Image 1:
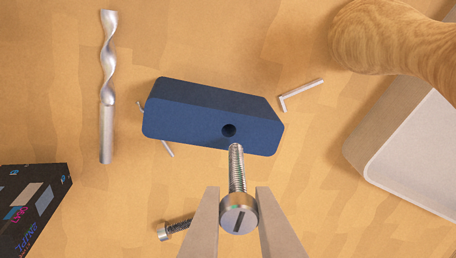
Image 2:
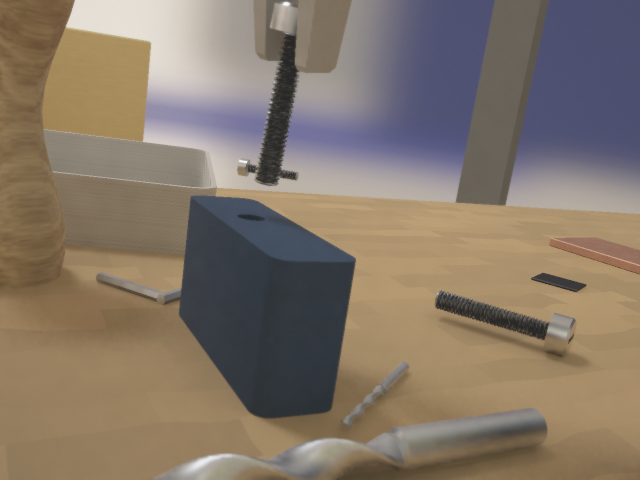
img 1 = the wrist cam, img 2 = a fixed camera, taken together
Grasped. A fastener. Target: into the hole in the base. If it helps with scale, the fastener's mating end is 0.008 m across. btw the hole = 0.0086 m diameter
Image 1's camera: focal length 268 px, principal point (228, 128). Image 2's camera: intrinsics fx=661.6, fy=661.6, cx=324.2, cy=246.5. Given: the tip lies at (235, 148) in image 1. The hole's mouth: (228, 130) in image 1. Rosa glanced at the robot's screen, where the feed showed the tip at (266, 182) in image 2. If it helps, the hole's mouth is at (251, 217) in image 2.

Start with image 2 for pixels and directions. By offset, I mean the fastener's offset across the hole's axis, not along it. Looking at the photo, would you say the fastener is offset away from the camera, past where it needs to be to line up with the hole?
Yes

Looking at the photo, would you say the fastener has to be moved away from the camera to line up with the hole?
No

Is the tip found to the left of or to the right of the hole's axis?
right

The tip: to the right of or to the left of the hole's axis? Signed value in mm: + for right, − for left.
3.2

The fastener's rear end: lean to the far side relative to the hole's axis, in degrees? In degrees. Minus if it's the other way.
-5

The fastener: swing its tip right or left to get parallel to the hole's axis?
right

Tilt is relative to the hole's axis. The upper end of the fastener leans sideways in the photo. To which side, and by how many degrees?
Right, 4°
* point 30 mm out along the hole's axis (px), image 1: (236, 159)
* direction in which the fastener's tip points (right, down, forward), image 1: [0.00, -0.44, 0.90]
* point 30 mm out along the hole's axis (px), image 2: (263, 118)
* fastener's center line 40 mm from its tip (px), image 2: (291, 51)
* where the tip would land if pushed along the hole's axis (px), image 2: (261, 215)
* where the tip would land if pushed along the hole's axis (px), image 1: (233, 139)

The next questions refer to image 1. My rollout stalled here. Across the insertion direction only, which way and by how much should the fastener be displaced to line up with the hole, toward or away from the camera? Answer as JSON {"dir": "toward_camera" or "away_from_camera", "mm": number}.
{"dir": "toward_camera", "mm": 6.3}

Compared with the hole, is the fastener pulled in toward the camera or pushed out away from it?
Pushed out

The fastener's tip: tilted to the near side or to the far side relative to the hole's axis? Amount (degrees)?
far side, 2 degrees

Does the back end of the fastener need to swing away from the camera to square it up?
Yes

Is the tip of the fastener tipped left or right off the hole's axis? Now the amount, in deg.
right, 6 degrees
